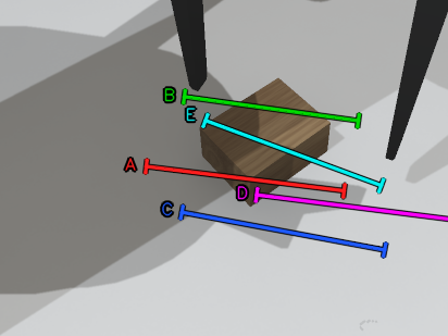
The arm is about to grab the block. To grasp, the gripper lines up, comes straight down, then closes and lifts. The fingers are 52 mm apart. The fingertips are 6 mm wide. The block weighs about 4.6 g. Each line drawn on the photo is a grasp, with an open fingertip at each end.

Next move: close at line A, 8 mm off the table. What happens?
It slips out as the fingers close.
